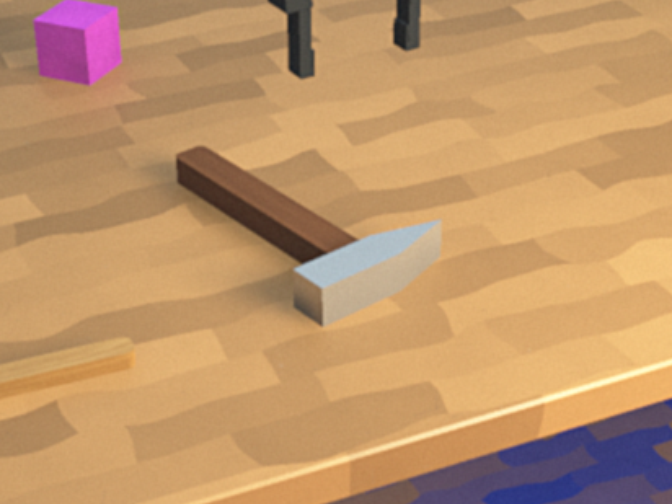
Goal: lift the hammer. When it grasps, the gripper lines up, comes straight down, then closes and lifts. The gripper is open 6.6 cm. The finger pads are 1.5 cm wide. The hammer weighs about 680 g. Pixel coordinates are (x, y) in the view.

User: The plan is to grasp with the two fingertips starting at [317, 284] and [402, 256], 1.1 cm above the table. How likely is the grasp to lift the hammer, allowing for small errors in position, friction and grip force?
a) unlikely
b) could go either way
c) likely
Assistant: a
